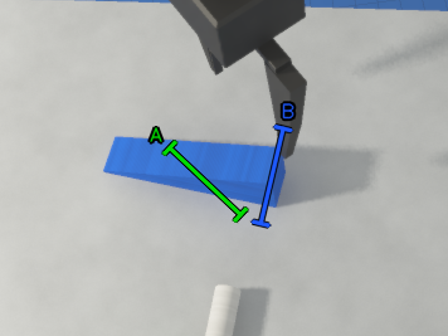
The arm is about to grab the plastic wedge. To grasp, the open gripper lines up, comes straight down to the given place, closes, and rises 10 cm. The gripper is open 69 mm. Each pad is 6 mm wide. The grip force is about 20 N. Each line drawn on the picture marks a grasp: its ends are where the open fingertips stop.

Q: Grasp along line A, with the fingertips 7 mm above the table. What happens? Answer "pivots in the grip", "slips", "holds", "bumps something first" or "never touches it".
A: bumps something first
